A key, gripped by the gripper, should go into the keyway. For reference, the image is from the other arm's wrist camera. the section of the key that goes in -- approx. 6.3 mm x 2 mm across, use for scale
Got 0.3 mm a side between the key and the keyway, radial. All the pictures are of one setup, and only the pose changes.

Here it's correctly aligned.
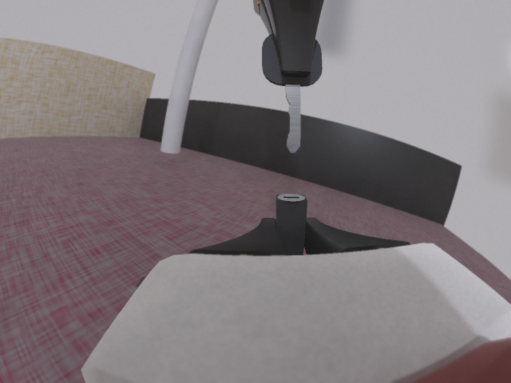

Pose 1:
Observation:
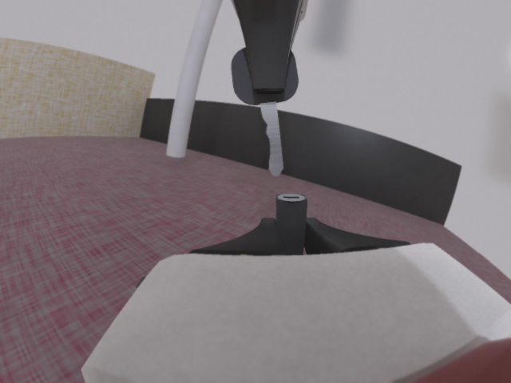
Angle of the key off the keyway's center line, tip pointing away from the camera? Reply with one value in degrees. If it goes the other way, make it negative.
-1
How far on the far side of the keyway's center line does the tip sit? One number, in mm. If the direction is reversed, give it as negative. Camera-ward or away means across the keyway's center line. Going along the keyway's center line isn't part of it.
-7.5
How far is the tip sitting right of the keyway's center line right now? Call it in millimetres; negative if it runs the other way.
-6.5
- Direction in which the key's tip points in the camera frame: [0.11, 0.97, 0.21]

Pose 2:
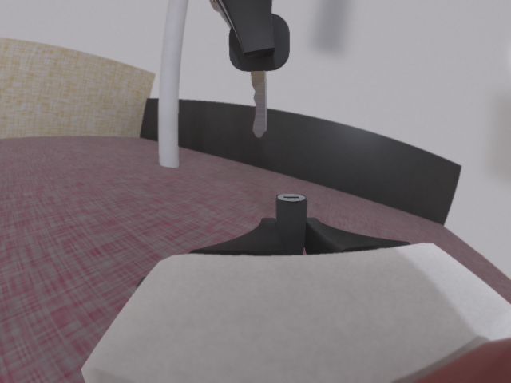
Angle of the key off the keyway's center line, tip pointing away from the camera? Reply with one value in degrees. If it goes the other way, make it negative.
14
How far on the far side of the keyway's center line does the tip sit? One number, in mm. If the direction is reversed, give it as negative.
4.5
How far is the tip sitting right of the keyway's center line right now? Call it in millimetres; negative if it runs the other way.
-14.6
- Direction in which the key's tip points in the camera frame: [0.01, 0.88, 0.47]

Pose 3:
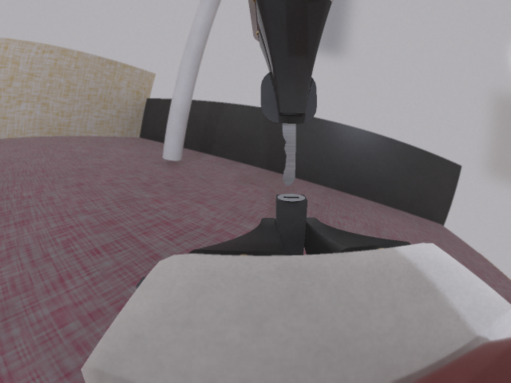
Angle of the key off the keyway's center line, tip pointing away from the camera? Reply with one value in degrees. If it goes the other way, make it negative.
0
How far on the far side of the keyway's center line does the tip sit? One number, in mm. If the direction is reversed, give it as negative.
8.7
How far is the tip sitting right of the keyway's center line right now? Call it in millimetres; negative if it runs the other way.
-1.7
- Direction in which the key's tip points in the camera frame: [0.00, 0.97, 0.24]

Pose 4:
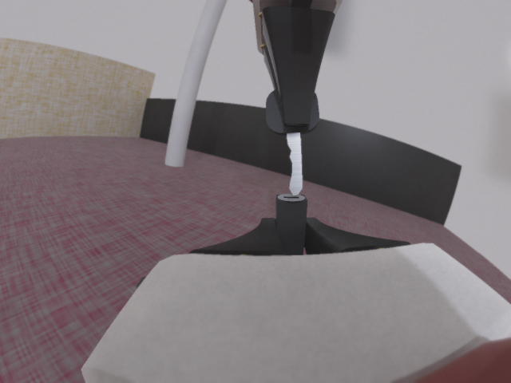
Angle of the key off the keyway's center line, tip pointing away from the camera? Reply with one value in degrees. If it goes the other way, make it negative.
-20
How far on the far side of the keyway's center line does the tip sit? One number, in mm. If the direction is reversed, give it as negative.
0.3
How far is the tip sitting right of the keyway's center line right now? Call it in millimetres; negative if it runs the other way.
1.9
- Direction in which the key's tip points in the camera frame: [0.00, 0.99, -0.11]

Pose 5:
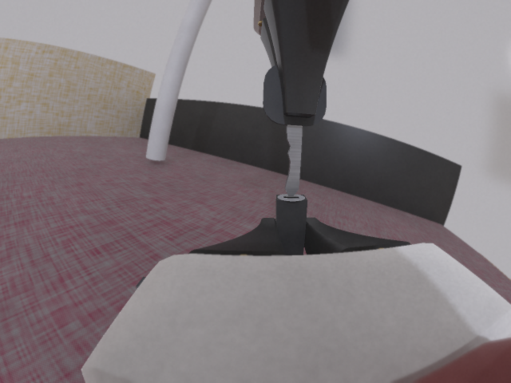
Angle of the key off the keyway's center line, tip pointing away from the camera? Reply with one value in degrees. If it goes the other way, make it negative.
-1
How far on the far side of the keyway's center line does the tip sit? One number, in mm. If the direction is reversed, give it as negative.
-4.1
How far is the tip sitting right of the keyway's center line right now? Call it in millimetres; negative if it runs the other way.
-0.3
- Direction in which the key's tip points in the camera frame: [-0.03, 0.97, 0.24]

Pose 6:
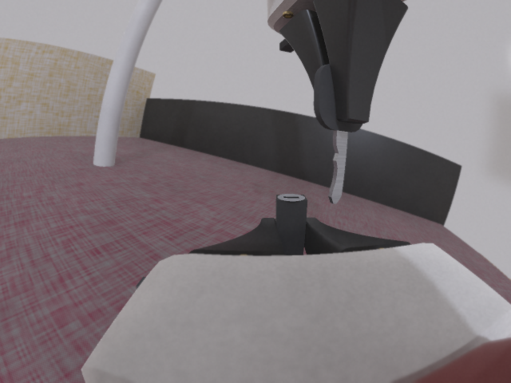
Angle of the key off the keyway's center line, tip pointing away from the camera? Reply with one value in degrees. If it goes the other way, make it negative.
1
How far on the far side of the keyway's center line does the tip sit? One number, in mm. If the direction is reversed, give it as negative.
-5.5
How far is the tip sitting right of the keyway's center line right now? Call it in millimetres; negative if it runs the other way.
18.3
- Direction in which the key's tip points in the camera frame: [-0.03, 0.96, 0.27]
